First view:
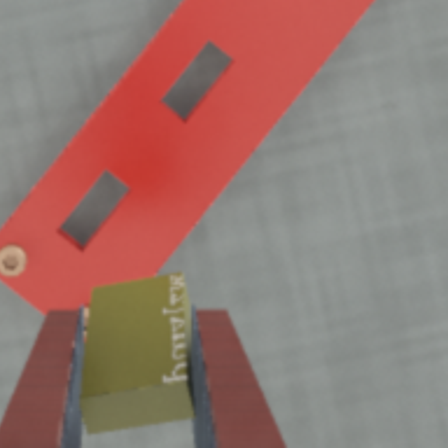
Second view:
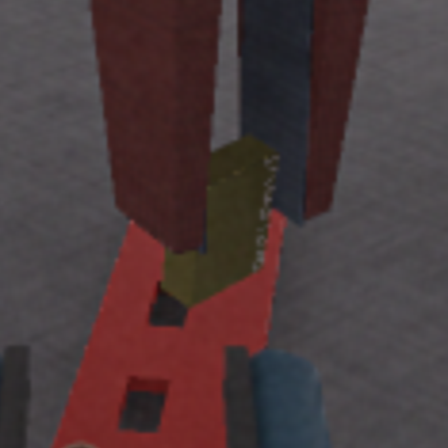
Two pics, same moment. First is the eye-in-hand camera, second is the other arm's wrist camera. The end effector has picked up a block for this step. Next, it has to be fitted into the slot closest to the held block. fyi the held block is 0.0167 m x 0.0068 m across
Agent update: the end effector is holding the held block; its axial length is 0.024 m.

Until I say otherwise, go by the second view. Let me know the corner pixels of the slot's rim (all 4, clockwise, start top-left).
(129,376), (171,379), (157,433), (113,429)

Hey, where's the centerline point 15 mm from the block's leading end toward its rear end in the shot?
(221,205)

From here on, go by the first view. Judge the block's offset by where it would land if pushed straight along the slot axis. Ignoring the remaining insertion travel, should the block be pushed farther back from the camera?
No.

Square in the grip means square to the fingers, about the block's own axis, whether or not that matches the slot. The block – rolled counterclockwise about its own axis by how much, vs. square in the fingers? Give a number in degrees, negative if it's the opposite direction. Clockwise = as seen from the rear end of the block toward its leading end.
+12.8

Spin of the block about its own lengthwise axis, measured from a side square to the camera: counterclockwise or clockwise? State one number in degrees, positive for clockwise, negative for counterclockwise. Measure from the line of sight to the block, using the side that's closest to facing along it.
-14.8

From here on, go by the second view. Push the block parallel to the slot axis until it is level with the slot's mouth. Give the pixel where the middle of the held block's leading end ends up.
(209,402)

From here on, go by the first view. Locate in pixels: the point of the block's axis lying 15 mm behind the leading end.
(138,361)

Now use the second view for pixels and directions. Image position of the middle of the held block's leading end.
(212,278)

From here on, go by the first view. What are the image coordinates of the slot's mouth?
(94,210)

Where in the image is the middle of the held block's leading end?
(141,295)

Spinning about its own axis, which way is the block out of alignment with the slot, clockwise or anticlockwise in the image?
It's out clockwise.

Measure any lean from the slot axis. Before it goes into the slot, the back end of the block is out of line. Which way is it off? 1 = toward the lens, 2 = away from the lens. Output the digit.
2

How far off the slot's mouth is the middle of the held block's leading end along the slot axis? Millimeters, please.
24 mm

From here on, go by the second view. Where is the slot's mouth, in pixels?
(142,404)

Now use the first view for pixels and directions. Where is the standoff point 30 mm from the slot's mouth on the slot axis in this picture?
(83,282)

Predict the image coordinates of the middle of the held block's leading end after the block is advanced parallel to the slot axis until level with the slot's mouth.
(140,235)

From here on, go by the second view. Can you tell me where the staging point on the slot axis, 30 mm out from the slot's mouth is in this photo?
(143,248)

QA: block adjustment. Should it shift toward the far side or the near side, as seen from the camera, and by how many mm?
Near side, 1 mm
